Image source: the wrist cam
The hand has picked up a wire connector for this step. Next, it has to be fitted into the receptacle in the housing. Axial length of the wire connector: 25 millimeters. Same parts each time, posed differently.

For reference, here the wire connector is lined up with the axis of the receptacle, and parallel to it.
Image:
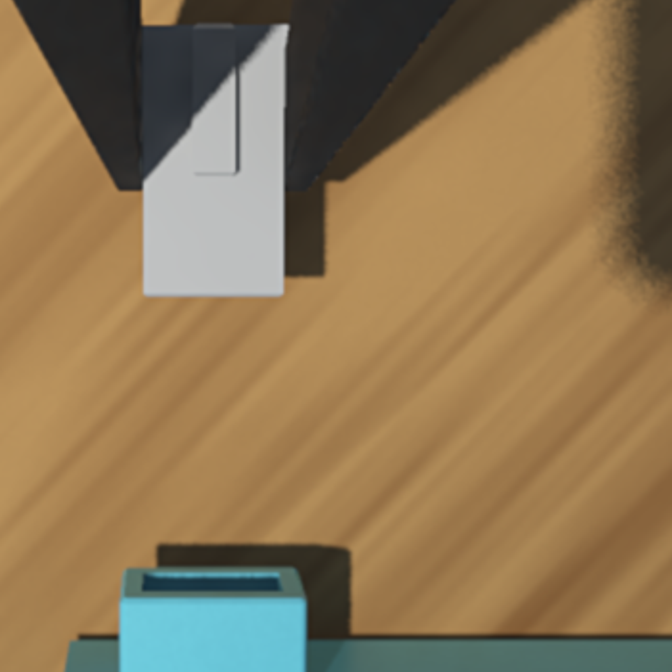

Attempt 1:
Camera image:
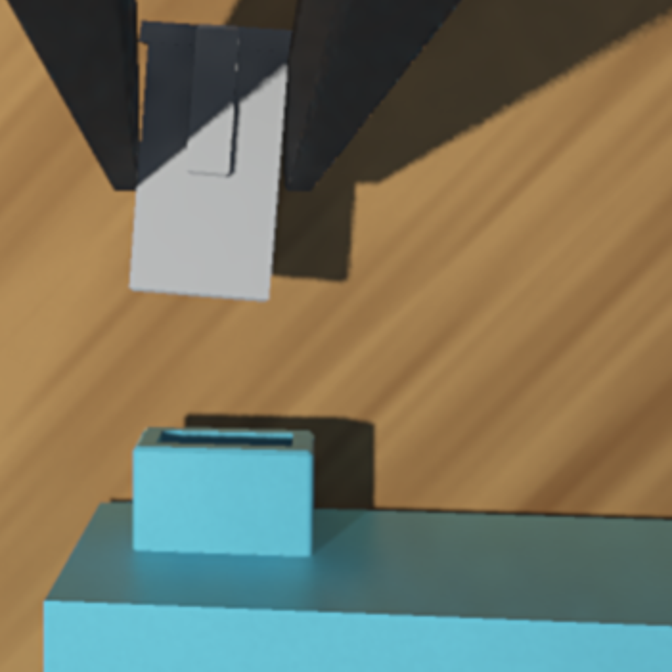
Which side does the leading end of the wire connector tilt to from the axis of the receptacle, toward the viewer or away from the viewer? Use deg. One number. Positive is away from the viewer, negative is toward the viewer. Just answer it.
0
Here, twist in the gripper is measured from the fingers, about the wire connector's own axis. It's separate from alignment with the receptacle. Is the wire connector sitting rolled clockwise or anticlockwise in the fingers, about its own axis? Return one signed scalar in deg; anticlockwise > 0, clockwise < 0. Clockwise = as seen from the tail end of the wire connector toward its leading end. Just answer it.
-5
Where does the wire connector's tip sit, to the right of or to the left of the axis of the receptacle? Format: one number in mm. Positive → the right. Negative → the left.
-2
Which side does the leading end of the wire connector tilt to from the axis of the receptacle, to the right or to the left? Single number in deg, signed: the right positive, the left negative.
-4
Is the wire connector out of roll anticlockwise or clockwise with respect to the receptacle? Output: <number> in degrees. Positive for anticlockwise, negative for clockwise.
2
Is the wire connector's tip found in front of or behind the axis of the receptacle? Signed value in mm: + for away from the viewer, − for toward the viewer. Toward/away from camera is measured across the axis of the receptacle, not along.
-5
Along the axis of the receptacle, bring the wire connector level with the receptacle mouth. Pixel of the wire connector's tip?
x=199, y=450

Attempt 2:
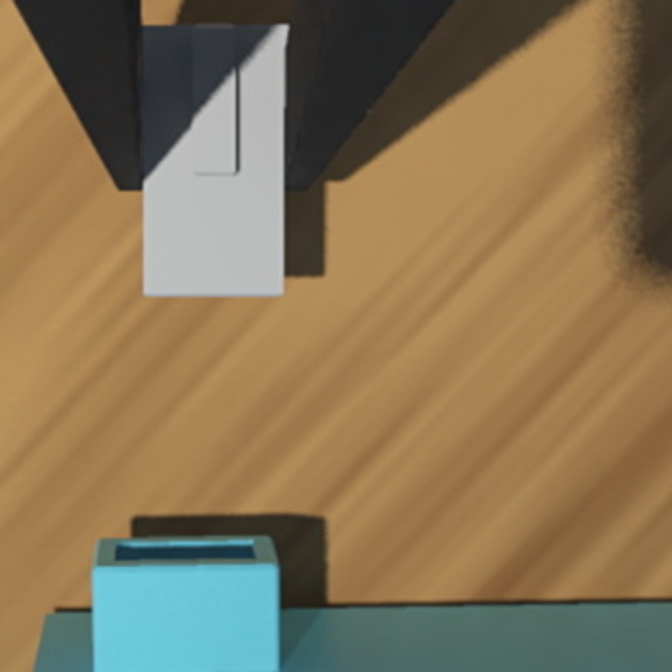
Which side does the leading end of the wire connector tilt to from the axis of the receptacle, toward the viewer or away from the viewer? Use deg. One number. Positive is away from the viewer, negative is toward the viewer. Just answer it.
0
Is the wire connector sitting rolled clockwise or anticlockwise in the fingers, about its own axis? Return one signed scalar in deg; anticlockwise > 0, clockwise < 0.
0
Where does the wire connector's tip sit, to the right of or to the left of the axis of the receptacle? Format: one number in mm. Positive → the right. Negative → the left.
3
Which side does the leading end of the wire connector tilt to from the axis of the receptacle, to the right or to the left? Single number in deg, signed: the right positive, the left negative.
-1
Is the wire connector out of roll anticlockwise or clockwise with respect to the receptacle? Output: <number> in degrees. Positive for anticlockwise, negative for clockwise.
0
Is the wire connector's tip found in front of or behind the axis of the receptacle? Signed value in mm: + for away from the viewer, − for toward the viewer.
0
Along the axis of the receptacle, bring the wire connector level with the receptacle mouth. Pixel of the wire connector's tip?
x=215, y=549
